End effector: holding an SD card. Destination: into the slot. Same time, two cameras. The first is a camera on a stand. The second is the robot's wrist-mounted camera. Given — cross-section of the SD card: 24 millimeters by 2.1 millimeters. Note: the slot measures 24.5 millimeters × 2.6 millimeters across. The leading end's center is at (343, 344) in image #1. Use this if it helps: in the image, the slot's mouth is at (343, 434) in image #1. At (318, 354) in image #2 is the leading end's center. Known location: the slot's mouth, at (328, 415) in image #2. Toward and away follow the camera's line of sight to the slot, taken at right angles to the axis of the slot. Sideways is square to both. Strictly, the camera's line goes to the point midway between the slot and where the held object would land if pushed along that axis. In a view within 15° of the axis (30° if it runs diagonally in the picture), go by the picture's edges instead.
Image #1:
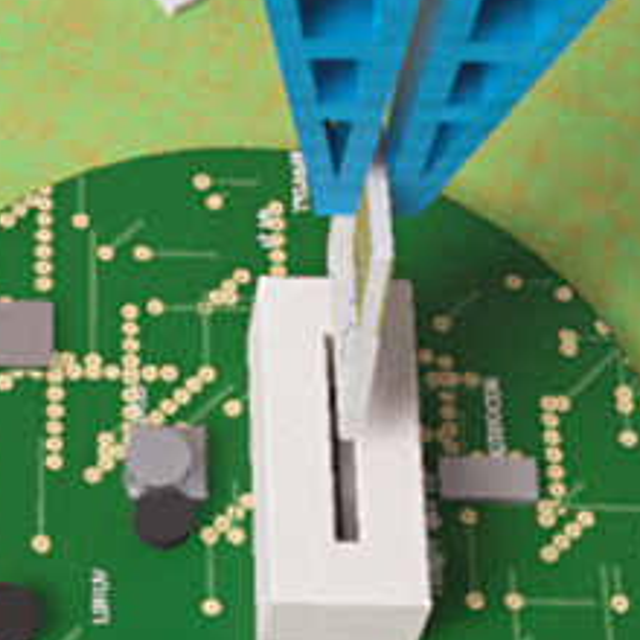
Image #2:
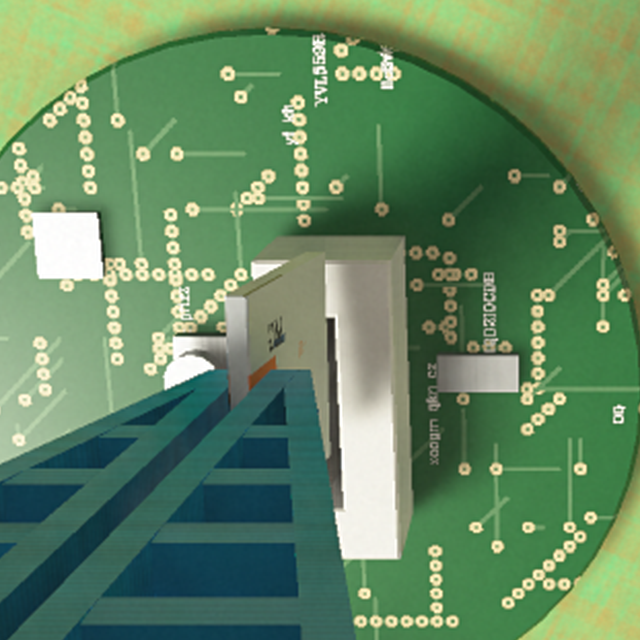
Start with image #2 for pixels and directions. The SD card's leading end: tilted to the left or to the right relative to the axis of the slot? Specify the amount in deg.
Right, 4.4°
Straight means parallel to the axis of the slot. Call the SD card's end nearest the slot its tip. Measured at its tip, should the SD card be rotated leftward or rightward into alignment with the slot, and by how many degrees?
Leftward, 4.4°
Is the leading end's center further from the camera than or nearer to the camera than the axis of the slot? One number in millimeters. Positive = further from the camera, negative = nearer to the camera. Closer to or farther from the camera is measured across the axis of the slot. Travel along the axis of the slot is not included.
-7.7
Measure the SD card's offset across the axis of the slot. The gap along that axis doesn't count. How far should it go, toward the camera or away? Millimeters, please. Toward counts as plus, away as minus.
-7.7 mm
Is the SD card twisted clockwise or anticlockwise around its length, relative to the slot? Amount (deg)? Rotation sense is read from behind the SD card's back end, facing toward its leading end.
Clockwise, 0.1°
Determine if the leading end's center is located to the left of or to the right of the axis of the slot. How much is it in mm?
Left, 4.5 mm
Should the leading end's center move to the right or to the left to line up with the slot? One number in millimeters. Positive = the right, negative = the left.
4.5
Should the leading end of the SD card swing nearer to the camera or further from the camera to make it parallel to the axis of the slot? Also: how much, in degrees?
Nearer, 4.1°
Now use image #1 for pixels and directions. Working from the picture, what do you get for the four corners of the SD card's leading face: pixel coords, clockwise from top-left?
(328, 252), (347, 252), (360, 440), (339, 440)
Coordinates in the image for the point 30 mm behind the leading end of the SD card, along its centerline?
(372, 166)
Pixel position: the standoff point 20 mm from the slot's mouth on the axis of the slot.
(369, 342)
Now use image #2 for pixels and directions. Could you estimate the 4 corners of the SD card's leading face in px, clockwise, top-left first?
(307, 251), (325, 251), (330, 454), (312, 454)
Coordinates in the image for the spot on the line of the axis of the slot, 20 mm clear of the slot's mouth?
(294, 483)
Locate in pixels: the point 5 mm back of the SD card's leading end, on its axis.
(309, 363)
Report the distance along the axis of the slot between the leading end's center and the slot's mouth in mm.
3.5 mm
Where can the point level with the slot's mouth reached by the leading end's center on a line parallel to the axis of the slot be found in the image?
(324, 345)
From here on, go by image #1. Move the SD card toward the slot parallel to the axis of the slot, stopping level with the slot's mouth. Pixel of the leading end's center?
(339, 359)
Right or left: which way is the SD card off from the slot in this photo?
It's off to the left.
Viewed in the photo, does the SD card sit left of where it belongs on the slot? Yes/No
Yes
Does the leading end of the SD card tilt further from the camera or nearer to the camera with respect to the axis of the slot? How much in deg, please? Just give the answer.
Nearer, 5.0°
